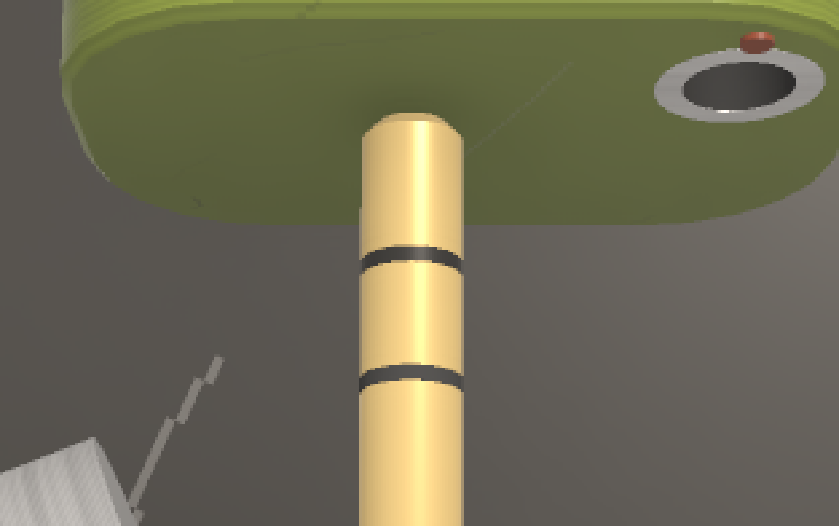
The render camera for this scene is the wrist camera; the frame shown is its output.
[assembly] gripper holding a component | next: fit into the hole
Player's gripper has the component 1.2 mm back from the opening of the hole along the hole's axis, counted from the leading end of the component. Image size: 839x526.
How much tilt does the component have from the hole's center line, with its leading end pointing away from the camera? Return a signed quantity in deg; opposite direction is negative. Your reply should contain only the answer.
0
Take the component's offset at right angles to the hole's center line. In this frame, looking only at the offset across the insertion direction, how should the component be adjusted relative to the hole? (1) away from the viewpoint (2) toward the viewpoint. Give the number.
2
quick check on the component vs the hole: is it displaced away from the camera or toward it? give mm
away from the camera, 1 mm
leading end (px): (412,127)
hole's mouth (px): (738,86)
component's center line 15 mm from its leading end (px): (411,356)
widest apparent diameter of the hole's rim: 115 px
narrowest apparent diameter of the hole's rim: 48 px
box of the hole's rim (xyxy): [681, 61, 796, 110]
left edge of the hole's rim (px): (681,88)
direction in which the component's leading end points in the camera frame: [0.00, -0.99, 0.16]
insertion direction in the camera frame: [0.00, -0.99, 0.16]
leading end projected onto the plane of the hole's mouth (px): (412,109)
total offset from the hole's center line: 20 mm
